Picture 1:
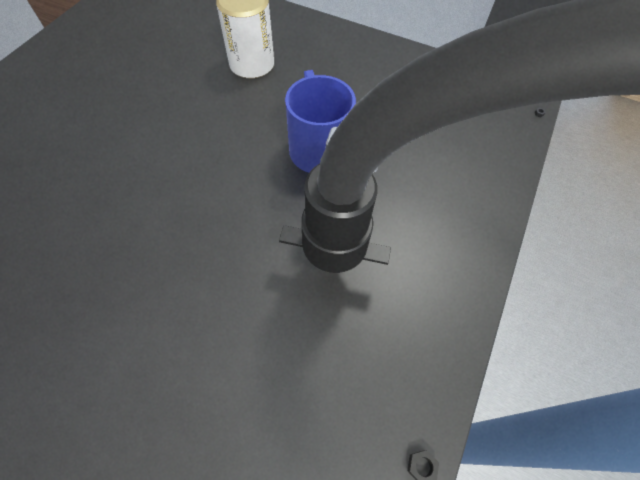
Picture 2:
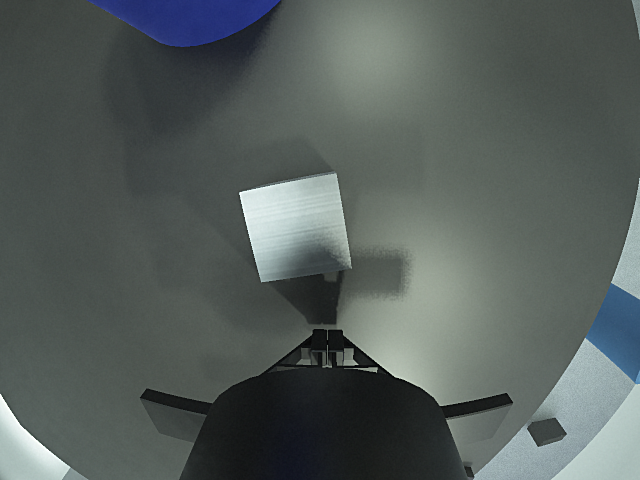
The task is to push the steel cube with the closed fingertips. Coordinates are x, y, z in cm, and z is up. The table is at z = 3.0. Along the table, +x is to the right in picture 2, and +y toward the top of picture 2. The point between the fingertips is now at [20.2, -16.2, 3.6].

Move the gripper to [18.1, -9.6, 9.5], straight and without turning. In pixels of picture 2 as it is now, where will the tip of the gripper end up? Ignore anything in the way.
[220, 227]

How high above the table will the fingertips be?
6.5 cm

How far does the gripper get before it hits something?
All the way
